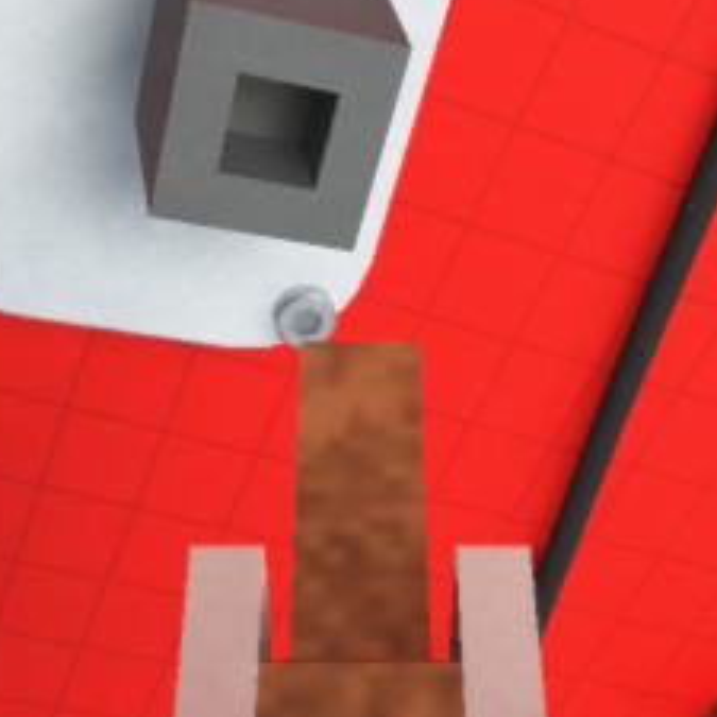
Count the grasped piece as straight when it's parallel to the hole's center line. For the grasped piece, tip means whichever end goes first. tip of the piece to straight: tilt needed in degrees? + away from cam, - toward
+4°
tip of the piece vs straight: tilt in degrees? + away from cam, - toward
-4°
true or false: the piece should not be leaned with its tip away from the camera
false
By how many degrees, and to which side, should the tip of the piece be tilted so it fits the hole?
11° to the left
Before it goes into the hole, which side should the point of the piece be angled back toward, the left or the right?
It should be angled back toward the left.
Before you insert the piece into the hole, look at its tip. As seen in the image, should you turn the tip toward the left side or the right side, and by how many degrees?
The left side, 11 degrees
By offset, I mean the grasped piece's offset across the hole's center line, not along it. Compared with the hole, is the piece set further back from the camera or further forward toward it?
Further forward
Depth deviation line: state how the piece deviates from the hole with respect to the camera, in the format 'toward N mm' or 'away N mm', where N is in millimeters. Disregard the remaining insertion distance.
toward 1 mm
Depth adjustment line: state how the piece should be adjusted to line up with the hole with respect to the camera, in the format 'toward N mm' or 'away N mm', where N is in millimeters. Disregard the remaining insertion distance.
away 1 mm
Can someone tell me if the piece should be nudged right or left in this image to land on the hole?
It should be nudged left.
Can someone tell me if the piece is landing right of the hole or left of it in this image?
It's landing right of it.
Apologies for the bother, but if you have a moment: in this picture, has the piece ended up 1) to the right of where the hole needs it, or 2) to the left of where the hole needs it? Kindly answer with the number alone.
1
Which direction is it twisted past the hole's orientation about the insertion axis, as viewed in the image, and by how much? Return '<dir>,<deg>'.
counterclockwise,16
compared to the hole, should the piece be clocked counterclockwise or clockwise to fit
clockwise
